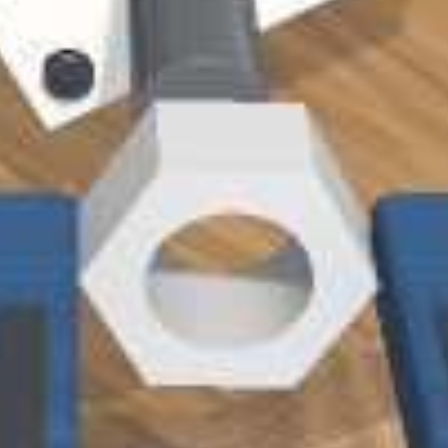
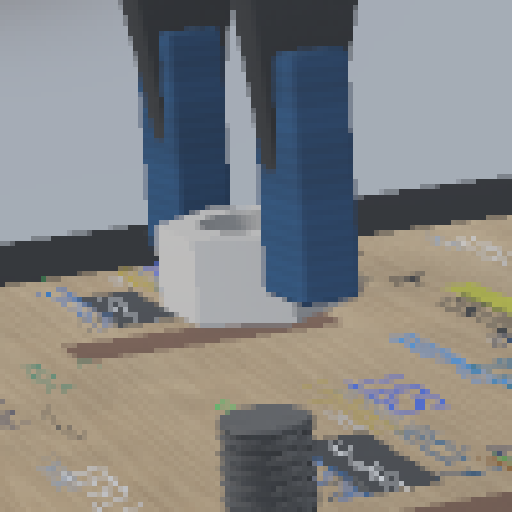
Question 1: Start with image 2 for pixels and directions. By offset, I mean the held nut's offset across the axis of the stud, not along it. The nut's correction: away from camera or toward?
Toward the camera.
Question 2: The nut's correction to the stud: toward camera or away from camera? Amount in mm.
Toward camera, 1 mm.
